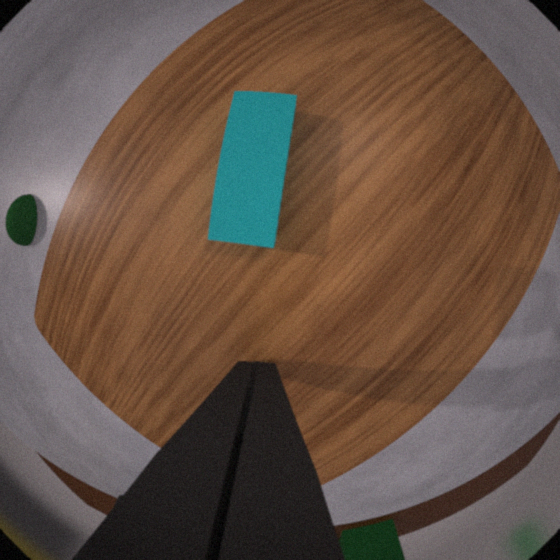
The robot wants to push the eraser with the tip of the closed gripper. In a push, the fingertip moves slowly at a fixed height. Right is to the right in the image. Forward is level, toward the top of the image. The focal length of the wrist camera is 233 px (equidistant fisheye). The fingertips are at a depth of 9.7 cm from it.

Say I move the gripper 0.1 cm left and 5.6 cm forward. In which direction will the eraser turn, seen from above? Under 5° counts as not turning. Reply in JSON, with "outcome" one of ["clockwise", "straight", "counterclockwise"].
{"outcome": "straight"}

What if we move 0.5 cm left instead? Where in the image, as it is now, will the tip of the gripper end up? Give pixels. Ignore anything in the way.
(246, 366)

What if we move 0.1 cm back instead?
(257, 369)
